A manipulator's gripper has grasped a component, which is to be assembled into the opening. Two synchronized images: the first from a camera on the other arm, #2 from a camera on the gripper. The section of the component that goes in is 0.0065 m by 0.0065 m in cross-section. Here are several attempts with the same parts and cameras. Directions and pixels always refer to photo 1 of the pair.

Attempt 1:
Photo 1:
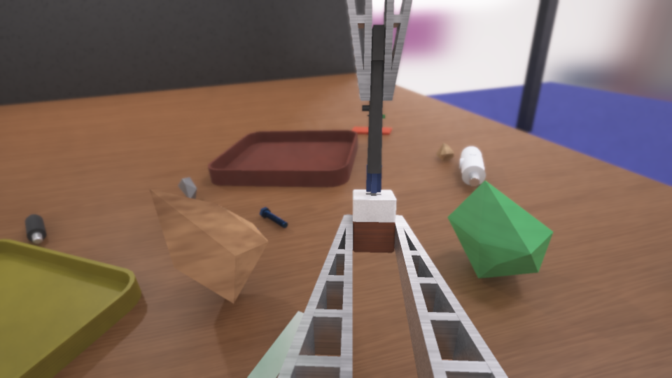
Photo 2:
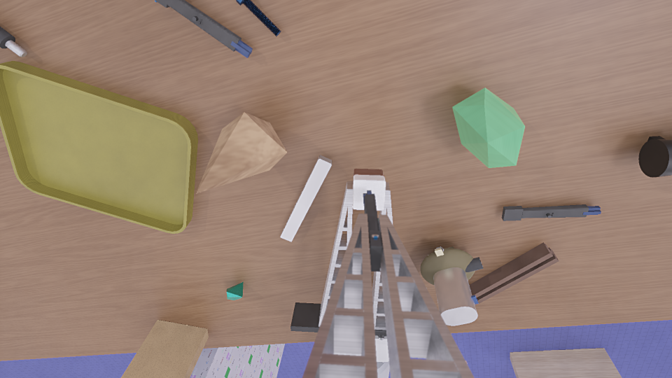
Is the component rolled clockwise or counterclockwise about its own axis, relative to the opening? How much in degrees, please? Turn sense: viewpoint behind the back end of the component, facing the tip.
0°
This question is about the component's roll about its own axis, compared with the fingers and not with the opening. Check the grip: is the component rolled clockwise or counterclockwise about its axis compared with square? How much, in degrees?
0°
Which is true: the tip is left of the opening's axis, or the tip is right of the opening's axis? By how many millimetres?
0.0 mm
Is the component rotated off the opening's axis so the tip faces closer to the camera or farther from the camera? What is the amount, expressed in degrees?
0°
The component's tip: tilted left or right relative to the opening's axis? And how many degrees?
0°
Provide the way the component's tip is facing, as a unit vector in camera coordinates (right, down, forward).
[0.00, 0.98, 0.22]

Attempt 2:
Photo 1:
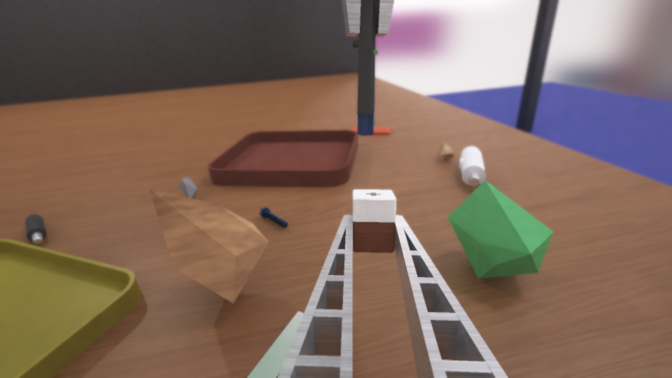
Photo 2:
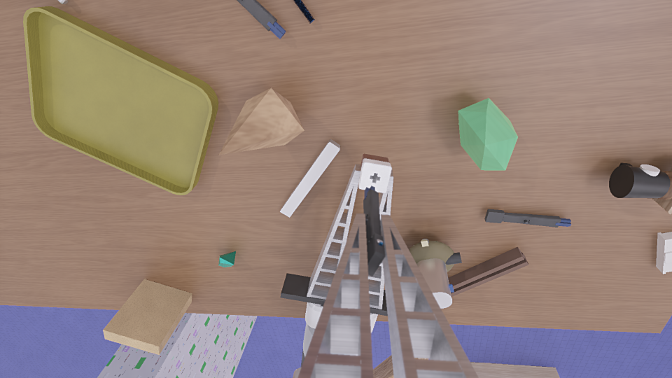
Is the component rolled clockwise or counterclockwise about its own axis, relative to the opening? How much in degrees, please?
15° clockwise
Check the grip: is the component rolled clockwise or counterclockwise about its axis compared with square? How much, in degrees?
24° clockwise
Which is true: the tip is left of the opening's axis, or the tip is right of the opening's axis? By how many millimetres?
4.0 mm left
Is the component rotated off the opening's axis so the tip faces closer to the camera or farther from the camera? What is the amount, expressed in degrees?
5° farther
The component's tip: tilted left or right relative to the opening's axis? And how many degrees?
0°
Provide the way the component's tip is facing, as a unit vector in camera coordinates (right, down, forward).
[0.01, 0.95, 0.30]

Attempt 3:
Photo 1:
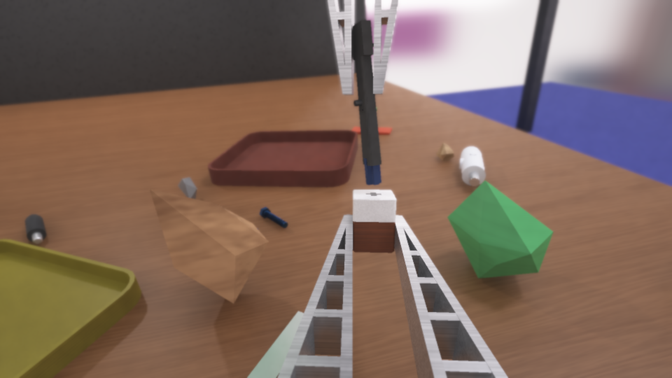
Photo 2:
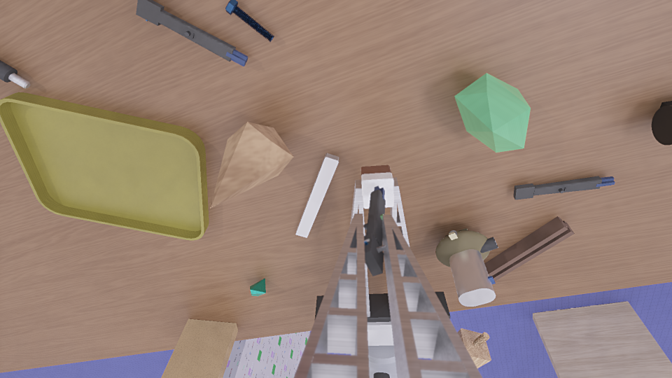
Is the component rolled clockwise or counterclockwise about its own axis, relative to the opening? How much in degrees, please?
23° counterclockwise
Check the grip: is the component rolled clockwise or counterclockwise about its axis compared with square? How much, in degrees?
29° counterclockwise
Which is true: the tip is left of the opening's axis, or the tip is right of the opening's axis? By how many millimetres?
0.0 mm
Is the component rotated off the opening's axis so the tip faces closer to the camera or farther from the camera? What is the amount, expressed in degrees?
1° farther
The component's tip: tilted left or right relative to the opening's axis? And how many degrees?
6° right
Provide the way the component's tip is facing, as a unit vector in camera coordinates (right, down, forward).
[0.11, 0.97, 0.22]

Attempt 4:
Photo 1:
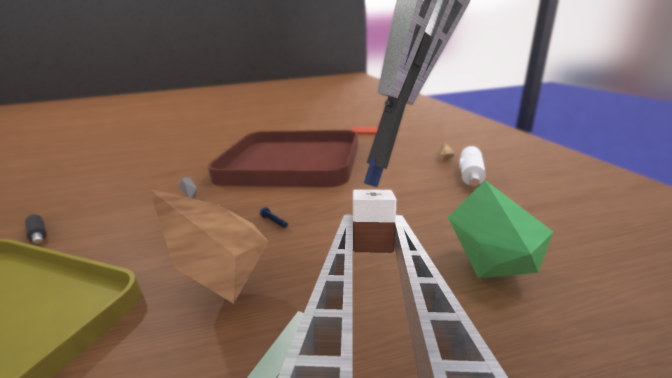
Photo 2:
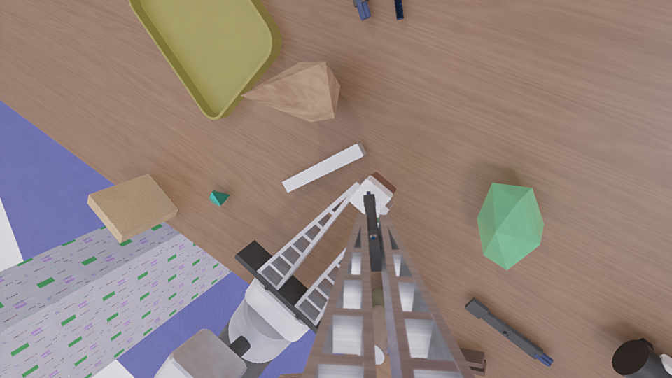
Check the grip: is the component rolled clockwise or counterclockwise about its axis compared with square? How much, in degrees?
8° counterclockwise
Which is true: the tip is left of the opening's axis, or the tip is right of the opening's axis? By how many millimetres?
1.4 mm left
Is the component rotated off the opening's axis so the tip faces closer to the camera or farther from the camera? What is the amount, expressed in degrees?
6° closer
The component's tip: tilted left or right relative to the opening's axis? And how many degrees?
16° left
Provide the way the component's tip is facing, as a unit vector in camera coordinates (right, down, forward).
[-0.28, 0.95, 0.13]
